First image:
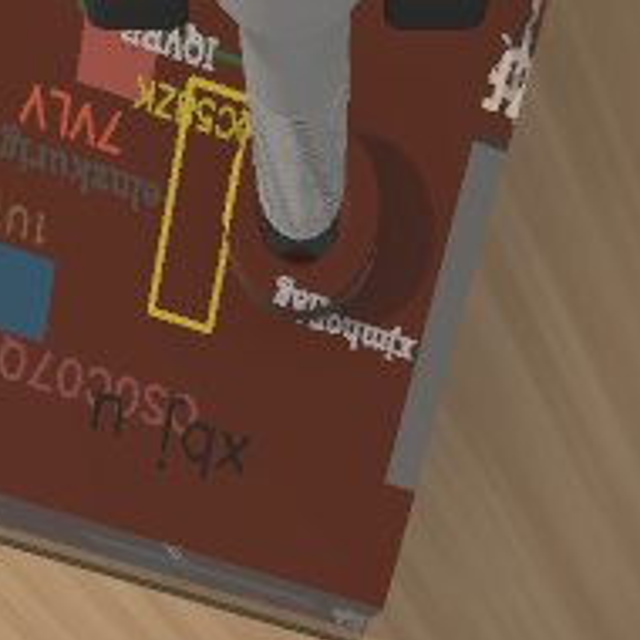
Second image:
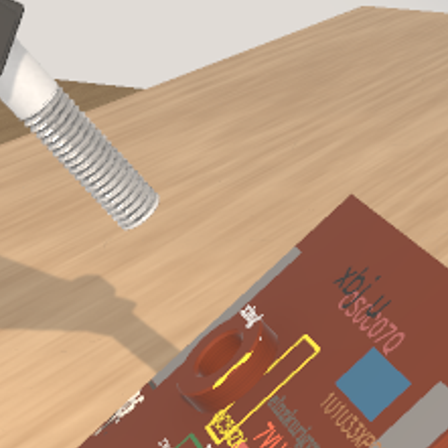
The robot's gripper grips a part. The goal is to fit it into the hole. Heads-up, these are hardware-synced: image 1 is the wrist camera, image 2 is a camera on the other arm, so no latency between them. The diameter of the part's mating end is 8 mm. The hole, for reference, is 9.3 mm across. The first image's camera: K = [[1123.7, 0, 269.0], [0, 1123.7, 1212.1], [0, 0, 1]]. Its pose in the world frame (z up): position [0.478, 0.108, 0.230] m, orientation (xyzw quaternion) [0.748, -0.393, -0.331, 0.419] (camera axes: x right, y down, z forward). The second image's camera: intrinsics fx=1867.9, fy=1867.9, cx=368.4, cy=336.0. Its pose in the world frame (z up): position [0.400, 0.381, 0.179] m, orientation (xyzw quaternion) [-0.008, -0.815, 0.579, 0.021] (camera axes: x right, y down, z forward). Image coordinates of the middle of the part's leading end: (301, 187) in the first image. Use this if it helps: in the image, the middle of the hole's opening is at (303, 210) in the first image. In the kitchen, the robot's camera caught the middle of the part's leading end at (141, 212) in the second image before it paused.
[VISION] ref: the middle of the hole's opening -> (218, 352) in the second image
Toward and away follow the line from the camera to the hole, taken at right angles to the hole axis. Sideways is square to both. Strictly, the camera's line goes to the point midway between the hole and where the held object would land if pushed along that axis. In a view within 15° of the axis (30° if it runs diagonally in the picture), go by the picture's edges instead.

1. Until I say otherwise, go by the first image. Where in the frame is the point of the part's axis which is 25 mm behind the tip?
(295, 43)

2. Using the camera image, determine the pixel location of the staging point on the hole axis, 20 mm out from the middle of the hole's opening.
(309, 126)

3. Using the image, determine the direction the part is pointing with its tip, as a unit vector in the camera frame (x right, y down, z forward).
[0.04, -0.41, 0.91]

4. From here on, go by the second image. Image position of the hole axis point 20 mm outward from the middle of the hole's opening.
(137, 269)

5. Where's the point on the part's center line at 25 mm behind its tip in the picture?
(34, 97)

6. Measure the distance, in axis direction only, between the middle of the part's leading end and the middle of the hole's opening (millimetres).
26.1 mm

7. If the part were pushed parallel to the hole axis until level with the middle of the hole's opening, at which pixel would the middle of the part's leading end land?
(246, 324)

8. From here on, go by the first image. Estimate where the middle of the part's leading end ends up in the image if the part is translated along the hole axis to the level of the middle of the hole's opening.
(295, 283)

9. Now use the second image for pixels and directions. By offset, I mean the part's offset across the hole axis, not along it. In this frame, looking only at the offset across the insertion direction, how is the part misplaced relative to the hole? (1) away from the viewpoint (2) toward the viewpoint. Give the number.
1

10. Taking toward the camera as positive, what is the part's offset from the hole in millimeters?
-0.7 mm

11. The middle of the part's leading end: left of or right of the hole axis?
right
